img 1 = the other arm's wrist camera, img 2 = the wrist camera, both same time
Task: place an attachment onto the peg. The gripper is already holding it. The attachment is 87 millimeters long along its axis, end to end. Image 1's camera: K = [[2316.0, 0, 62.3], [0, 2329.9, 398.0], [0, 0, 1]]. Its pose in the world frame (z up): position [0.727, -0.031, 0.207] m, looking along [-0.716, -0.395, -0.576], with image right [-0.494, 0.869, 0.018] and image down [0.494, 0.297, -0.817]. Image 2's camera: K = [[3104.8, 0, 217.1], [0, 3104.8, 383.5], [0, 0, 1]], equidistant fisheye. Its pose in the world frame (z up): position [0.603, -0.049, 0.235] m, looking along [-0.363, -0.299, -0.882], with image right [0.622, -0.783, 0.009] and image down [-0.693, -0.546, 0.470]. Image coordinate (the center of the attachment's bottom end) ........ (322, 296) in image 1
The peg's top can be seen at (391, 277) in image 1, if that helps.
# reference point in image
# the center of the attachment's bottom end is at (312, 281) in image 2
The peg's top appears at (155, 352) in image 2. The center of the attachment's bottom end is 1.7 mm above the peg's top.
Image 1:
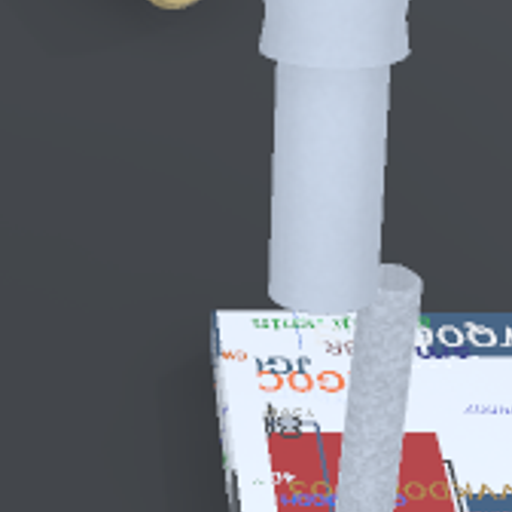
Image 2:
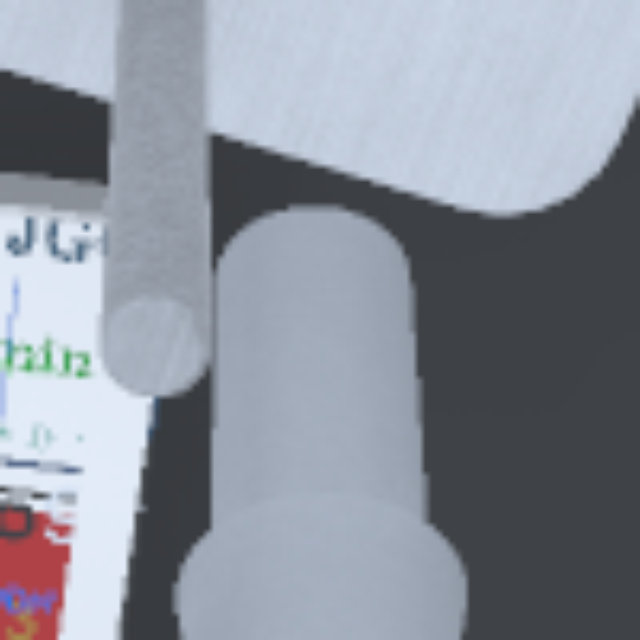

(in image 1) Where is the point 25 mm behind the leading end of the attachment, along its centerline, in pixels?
(334, 39)
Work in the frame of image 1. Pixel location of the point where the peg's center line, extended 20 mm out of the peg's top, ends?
(412, 95)
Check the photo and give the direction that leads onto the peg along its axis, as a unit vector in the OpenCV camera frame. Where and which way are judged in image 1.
[-0.02, 0.82, 0.58]
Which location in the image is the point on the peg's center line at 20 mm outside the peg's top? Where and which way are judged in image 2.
(151, 543)
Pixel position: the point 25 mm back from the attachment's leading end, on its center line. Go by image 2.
(321, 613)
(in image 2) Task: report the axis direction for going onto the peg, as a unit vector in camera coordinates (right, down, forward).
[-0.01, -0.47, 0.88]
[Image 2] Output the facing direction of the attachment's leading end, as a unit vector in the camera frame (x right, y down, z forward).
[0.01, -0.65, 0.76]
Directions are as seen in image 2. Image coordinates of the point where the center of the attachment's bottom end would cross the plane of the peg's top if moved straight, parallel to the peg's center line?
(311, 267)
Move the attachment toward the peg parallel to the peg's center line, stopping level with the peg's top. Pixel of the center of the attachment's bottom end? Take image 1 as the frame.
(321, 311)
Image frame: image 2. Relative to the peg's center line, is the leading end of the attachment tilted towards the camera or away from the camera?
towards
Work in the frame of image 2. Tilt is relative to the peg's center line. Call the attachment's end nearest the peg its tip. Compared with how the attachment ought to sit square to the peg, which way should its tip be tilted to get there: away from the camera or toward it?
Away from the camera
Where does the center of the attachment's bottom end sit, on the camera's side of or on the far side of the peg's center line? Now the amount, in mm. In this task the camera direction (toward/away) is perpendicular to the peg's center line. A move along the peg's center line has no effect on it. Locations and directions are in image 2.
camera's side, 4.9 mm
